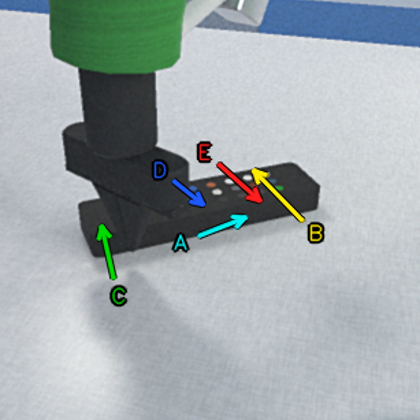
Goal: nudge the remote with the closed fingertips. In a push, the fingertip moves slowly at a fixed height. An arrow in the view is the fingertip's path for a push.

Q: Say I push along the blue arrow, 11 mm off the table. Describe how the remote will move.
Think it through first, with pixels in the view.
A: The push goes from (174, 181) to (203, 204).
In the view, it goes mostly right.
The center of mass is at (202, 205).
The push's line passes through the center of mass.
Pushing right, through the center of mass, slides it with almost no turn.
Answer: It slides along with almost no turn.
